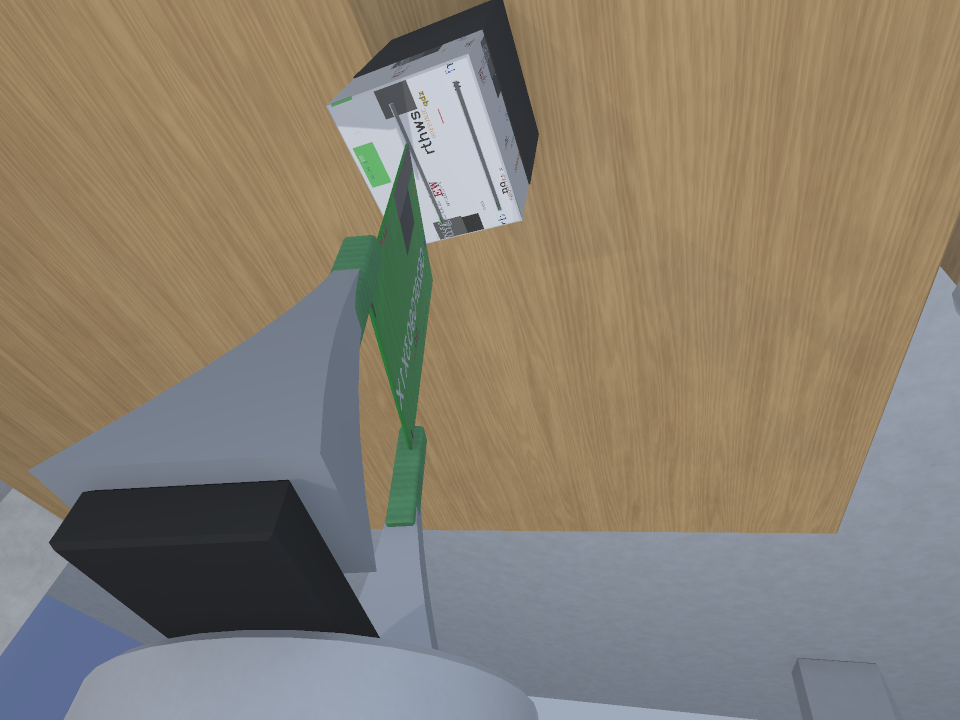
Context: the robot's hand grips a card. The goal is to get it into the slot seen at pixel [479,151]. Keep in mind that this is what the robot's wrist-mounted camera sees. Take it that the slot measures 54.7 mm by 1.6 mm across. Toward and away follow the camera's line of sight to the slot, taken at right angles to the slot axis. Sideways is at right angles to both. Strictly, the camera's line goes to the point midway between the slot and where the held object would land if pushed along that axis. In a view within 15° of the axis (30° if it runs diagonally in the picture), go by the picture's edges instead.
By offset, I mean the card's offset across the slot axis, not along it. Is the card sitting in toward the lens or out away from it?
out
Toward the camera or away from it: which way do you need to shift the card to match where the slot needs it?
Toward
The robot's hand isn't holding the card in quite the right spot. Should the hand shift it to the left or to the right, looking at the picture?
It should shift it to the right.
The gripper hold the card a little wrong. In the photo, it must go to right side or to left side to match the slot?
Right side
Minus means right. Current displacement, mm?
11.1 mm
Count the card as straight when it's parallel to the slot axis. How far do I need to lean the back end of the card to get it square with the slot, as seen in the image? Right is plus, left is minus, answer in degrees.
-7°
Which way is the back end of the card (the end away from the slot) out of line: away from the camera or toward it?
Toward it
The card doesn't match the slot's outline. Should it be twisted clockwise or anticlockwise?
anticlockwise
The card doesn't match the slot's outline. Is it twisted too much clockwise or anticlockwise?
clockwise
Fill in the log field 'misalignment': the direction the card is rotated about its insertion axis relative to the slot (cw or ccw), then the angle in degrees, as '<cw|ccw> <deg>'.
cw 14
